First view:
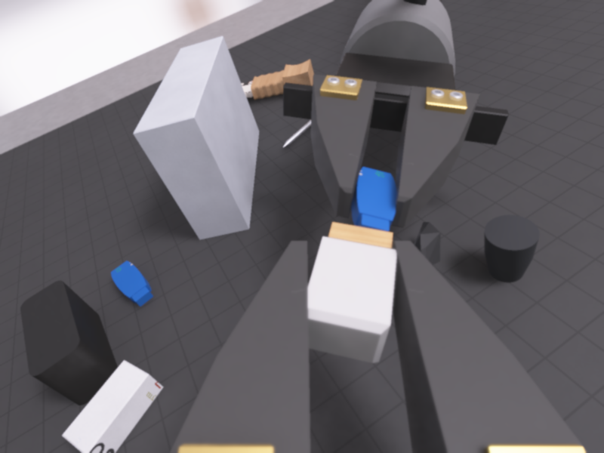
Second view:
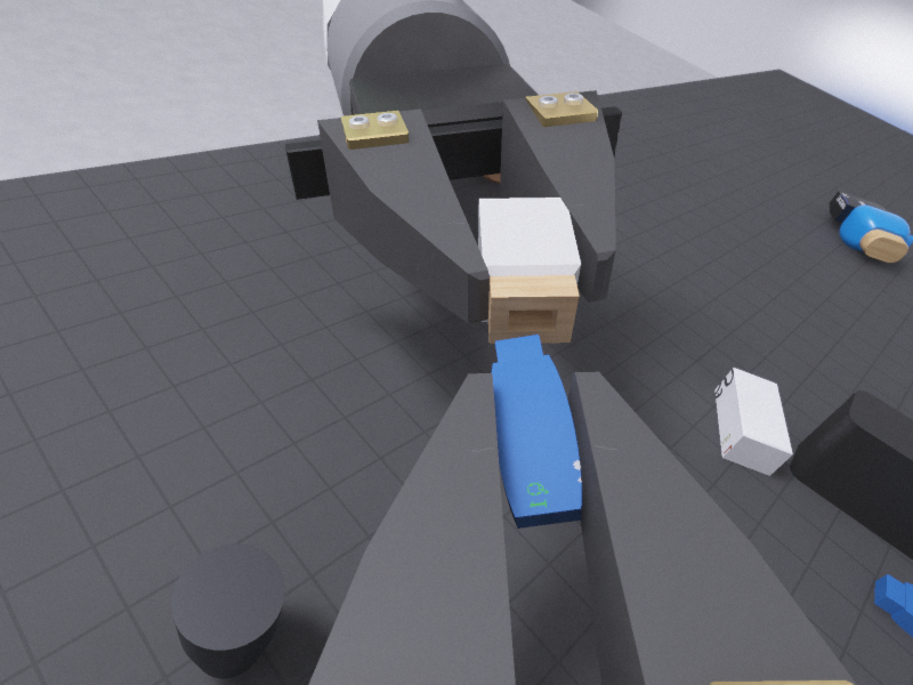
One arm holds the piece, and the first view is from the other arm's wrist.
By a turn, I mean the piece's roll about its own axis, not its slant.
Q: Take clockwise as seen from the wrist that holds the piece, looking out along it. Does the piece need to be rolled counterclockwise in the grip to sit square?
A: no
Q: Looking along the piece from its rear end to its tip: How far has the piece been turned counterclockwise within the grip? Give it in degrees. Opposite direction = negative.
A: +8
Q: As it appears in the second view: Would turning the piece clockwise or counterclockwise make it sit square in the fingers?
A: clockwise
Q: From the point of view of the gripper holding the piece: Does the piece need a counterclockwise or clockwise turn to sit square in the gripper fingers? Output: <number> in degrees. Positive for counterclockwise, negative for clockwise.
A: -8
